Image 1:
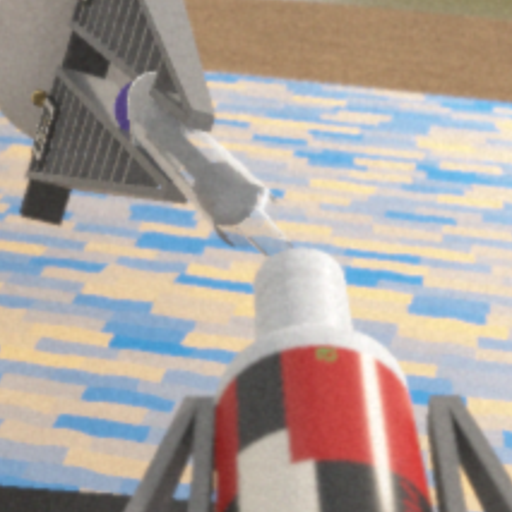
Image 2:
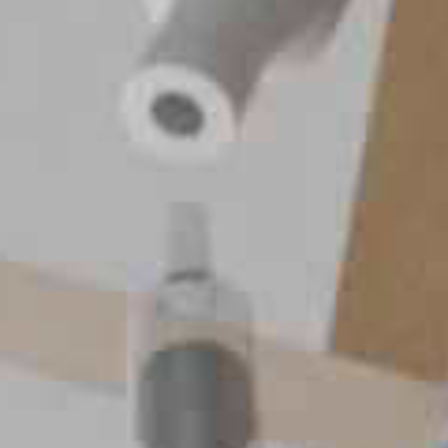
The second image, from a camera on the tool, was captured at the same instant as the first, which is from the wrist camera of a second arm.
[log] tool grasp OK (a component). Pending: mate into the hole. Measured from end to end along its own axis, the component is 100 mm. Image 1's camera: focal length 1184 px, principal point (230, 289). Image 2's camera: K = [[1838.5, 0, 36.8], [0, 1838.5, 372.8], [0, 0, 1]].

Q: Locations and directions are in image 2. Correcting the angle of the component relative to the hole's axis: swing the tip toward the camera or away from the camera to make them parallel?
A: toward

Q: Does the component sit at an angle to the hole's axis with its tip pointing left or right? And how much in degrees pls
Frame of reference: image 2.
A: left, 15°

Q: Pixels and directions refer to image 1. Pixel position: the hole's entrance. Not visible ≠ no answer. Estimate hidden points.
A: (298, 285)

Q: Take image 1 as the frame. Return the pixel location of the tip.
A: (281, 252)

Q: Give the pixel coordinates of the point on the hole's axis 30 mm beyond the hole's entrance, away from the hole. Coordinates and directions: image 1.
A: (286, 174)

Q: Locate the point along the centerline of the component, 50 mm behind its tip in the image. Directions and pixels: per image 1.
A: (199, 166)

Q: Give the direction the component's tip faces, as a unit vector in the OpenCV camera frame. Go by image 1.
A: [0.28, 0.36, -0.89]

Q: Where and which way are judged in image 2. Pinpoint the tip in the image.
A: (183, 217)

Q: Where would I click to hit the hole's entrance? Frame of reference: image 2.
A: (177, 115)

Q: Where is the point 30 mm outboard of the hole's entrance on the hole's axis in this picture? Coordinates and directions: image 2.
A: (85, 294)

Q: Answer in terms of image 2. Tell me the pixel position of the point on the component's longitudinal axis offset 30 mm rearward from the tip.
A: (194, 392)

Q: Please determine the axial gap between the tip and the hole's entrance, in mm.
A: 15.7 mm

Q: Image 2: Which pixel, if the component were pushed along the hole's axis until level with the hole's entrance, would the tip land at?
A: (227, 127)

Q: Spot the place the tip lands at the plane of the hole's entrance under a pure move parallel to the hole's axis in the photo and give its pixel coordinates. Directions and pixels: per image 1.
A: (286, 315)

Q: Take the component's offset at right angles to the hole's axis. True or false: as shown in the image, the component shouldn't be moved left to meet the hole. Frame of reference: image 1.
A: True
